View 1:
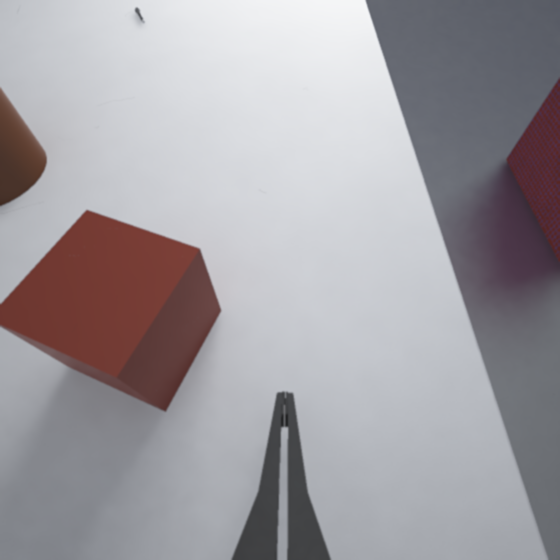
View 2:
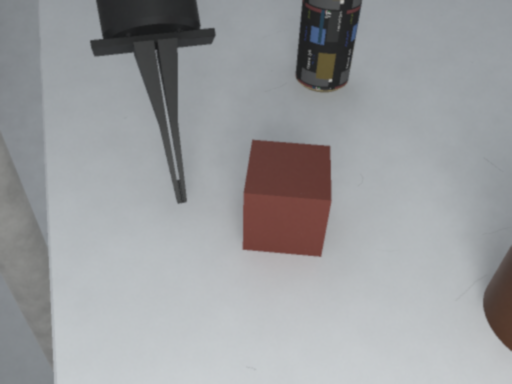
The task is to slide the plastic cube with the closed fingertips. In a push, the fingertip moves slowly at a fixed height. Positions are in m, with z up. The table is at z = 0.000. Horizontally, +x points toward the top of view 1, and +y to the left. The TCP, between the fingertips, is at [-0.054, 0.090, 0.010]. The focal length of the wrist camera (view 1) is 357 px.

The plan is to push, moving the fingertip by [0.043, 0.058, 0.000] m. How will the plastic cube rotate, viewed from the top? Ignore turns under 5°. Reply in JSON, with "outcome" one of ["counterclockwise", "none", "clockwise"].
{"outcome": "counterclockwise"}
